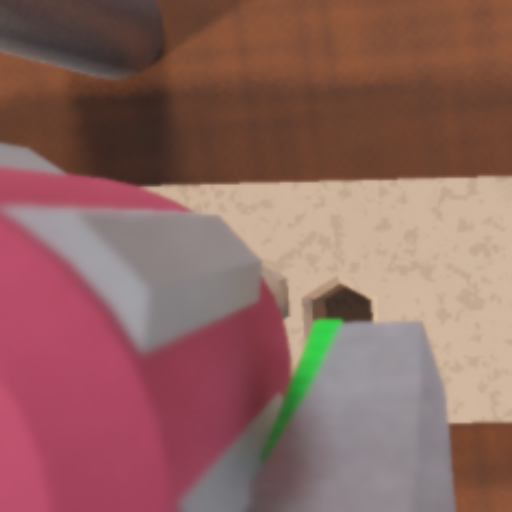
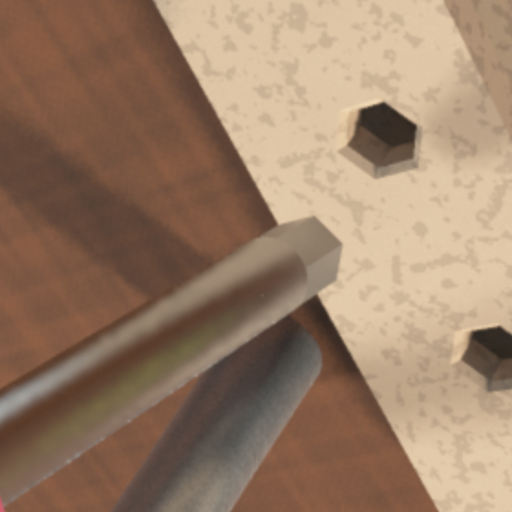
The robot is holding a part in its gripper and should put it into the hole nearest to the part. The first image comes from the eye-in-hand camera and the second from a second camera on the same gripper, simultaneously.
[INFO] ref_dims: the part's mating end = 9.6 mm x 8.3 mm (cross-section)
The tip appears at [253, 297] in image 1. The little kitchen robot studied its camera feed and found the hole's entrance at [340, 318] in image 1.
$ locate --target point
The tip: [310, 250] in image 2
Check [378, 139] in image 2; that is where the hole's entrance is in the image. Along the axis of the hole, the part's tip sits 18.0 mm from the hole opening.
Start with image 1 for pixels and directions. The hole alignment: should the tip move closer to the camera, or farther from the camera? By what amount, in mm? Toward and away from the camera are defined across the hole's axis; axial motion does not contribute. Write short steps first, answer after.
Image 1: tip at [253, 297], hole at [340, 318]
Image 2: tip at [310, 250], hole at [378, 139]
Let g be the gap along the axis, d the offset away from image 1's camera, and s the offset downward in image 1
s ≈ -4.4 mm
In image 1 it looks 9.4 mm out along the axis: 0.37 g + 0.93 d + 0.03 s = 9.4
In image 2 it looks 15.1 mm out along the axis: 0.6 g + 0.39 d - 0.7 s = 15.1
Solving: g = 18.0 mm, d = 3.1 mm
Answer: 3.1 mm closer
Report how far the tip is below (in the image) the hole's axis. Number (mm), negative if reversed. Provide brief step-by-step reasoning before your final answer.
Tip at [253, 297], hole at [340, 318]
Gap along the axis ≈ 18.0 mm
Pushed straight in, it lands at [311, 290]
Its miss has a component of 31.3 px up in the image
Scale that way ≈ 7.14 px/mm
Offset = 31.3 / 7.14 = 4.4 mm
Answer: -4.4
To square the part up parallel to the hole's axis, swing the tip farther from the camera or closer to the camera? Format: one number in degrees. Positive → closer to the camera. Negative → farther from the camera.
17
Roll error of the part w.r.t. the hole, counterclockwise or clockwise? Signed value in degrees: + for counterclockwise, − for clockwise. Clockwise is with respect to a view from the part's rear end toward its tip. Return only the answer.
0
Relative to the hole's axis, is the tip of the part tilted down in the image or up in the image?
Up
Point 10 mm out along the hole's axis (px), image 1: [311, 323]
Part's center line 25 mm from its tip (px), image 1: [219, 312]
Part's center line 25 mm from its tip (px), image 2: [203, 318]
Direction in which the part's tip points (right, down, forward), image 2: [0.66, -0.35, 0.67]
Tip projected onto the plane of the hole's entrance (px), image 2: [363, 171]
